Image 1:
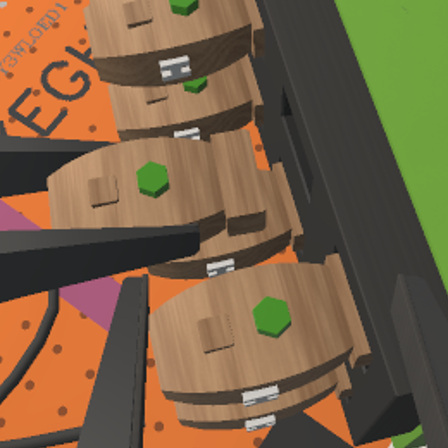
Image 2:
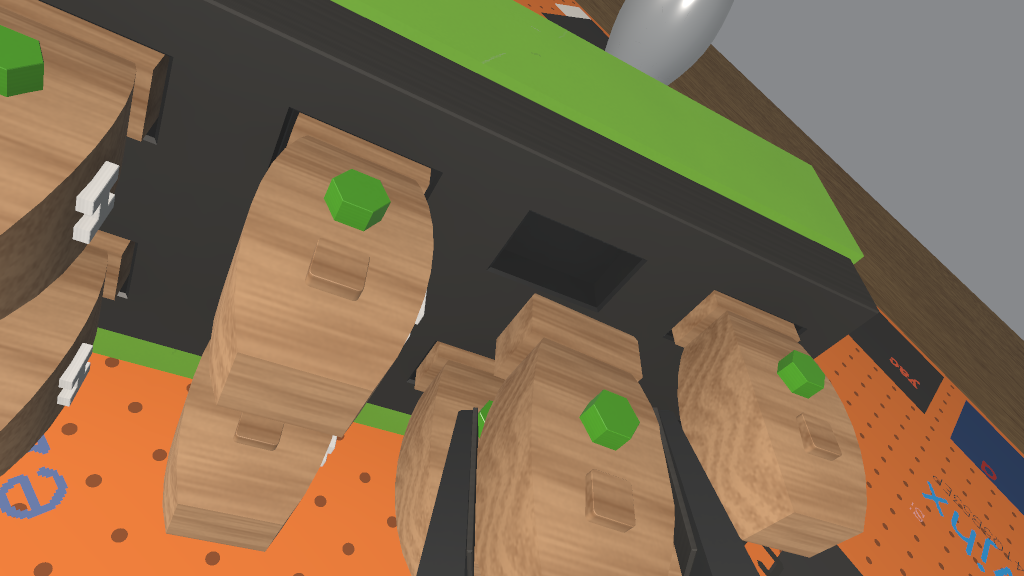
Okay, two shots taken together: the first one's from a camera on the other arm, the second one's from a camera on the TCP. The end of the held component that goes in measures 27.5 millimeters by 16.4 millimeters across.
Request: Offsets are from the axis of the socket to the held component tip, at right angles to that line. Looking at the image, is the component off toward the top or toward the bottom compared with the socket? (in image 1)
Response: It's off toward the bottom of the image.
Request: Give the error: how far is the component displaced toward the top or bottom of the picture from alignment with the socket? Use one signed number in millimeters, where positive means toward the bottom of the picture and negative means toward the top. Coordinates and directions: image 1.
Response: +7.4 mm
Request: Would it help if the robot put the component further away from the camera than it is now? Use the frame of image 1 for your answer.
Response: No
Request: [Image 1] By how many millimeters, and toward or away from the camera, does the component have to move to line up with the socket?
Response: 6.1 mm toward the camera.
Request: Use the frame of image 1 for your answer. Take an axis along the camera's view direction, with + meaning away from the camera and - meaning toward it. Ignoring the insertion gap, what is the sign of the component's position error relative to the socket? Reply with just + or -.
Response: +
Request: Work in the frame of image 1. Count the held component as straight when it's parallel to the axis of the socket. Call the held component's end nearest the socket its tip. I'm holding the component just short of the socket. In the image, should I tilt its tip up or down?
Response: Up
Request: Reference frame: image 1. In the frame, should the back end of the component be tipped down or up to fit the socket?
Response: down
